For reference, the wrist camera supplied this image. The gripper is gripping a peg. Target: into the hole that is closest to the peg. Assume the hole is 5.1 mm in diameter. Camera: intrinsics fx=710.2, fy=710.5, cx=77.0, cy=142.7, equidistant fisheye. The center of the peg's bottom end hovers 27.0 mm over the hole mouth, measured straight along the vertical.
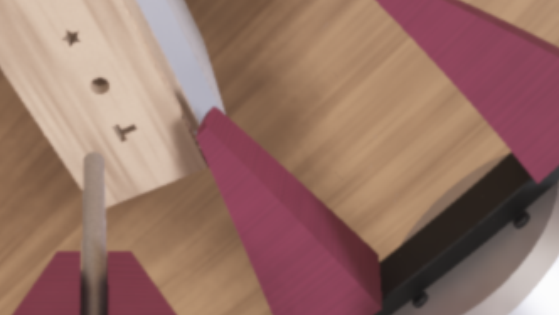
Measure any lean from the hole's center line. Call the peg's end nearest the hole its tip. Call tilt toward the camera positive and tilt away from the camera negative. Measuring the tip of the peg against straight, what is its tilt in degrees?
-1.9°
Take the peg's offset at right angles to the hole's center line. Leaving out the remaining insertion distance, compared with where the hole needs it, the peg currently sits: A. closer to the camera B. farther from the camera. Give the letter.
B
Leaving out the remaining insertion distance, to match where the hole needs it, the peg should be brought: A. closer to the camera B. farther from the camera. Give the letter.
A
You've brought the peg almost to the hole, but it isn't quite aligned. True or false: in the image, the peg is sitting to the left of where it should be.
True
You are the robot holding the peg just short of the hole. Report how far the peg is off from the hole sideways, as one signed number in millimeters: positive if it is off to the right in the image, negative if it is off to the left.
-2 mm
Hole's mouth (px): (99,86)
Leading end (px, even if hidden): (93,158)
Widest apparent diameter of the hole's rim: 20 px
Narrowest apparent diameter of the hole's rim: 17 px
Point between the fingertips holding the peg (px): (94,277)
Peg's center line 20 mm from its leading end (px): (94,214)
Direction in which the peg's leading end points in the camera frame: [0.02, -0.55, 0.84]
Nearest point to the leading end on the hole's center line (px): (101,147)
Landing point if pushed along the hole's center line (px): (93,96)
